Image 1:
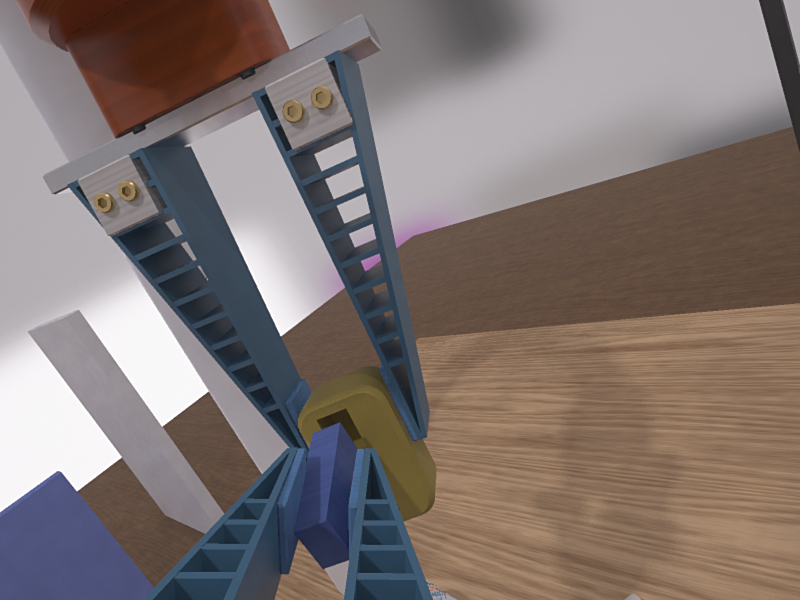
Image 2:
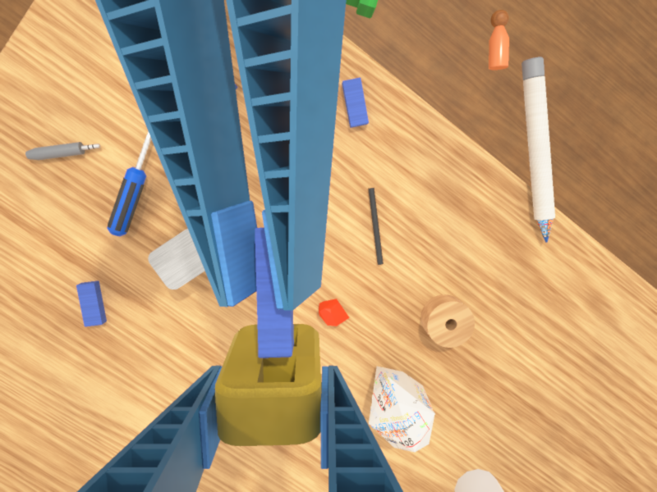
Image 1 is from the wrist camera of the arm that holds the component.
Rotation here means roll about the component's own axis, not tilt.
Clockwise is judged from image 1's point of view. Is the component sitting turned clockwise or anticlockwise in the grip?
Anticlockwise
